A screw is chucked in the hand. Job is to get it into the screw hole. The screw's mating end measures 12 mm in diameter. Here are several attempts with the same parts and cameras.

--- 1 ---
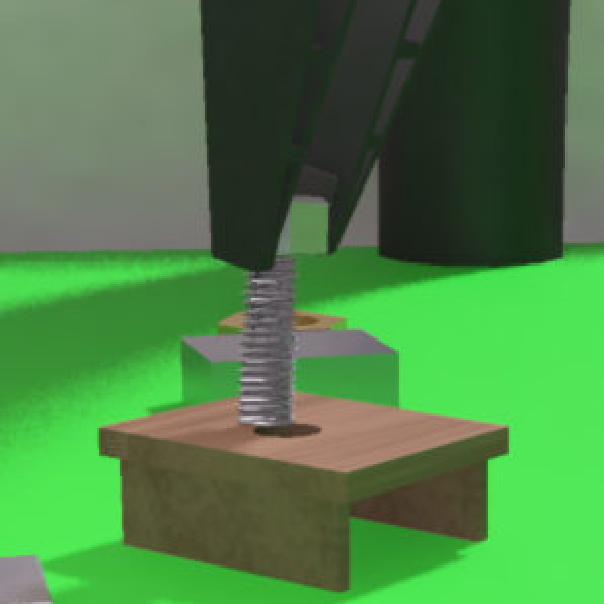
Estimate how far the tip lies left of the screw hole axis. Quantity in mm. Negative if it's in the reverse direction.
4.4
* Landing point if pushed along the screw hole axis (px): [265, 427]

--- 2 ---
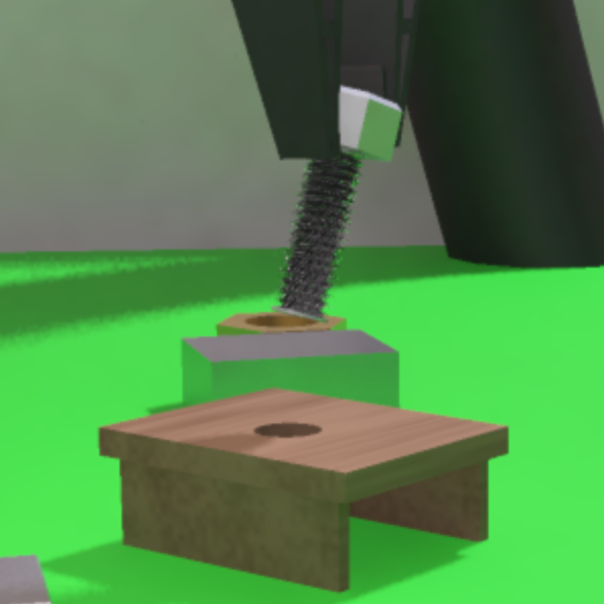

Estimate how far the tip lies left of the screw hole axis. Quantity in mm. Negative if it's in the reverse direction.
-2.6
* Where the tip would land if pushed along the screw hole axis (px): [300, 424]

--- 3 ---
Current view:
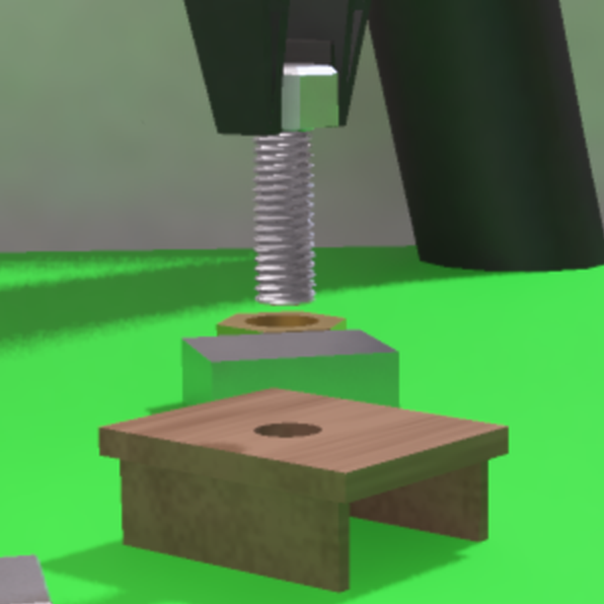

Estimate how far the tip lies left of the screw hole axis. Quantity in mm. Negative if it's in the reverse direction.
0.0
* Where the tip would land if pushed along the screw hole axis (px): [287, 430]

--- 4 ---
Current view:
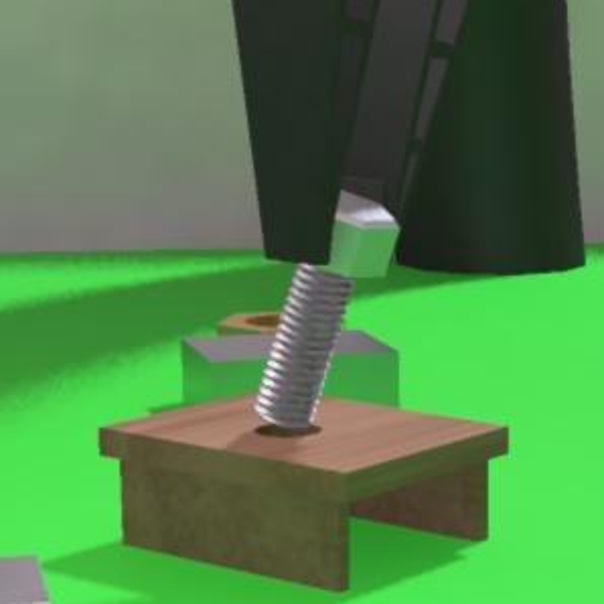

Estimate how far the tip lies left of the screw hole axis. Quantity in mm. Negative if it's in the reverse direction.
1.1
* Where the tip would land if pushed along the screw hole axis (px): [282, 432]

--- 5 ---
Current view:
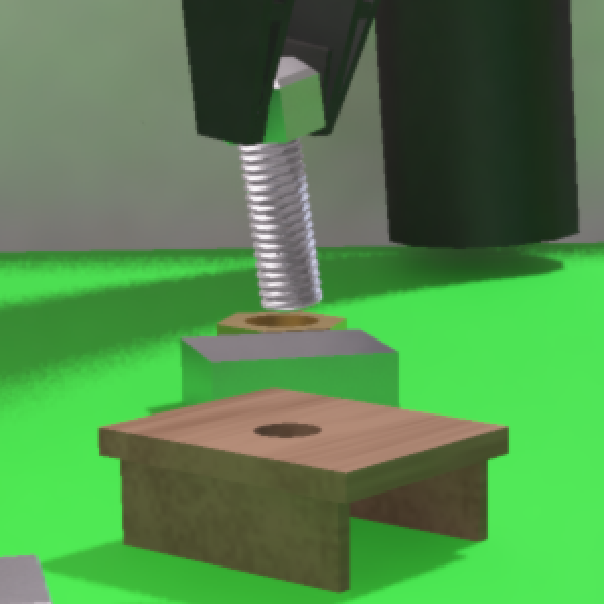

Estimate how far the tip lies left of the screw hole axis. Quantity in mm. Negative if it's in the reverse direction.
-1.4
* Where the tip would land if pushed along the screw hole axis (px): [294, 439]
